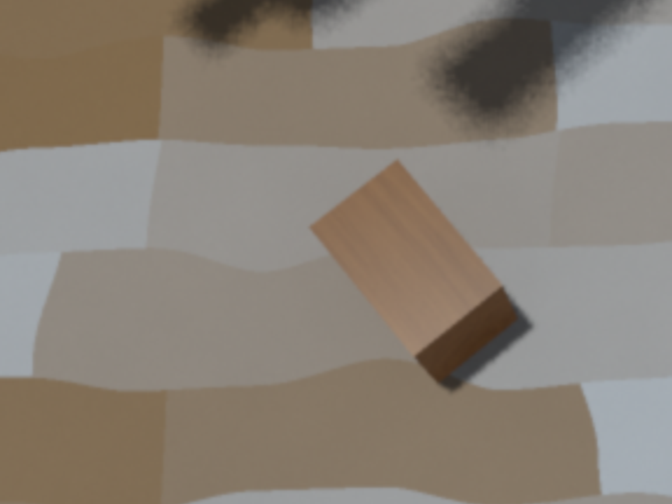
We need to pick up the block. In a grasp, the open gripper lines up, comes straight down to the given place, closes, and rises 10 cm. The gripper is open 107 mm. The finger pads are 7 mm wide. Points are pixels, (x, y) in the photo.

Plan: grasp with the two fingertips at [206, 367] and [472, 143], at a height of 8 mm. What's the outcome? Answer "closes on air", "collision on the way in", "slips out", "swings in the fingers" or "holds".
slips out
